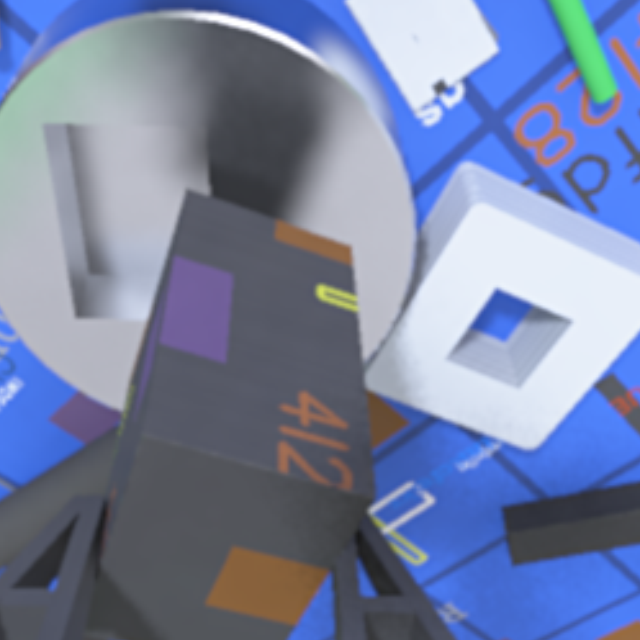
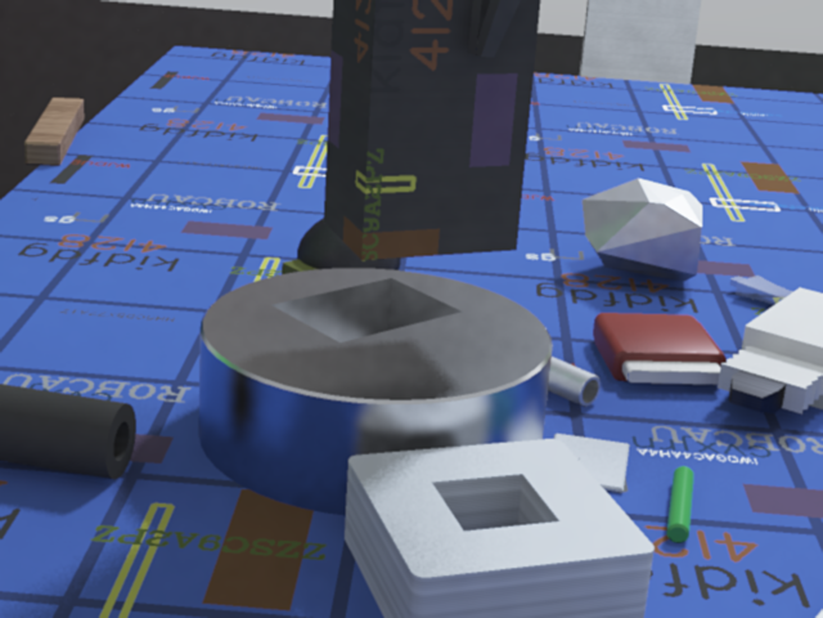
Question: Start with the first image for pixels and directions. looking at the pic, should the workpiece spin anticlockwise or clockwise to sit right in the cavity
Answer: anticlockwise

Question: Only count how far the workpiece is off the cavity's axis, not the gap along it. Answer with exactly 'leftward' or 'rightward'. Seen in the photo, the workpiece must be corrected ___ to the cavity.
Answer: leftward

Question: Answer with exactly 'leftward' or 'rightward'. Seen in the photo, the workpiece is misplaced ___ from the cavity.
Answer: rightward

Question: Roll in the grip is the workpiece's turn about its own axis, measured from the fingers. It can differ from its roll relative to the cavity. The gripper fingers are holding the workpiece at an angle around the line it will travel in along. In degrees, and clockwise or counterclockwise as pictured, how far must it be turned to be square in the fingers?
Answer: 19 degrees, counterclockwise

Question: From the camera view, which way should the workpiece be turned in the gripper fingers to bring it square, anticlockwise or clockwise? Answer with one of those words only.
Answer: anticlockwise

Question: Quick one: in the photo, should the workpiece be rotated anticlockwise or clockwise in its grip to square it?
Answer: It should be rotated anticlockwise in its grip.
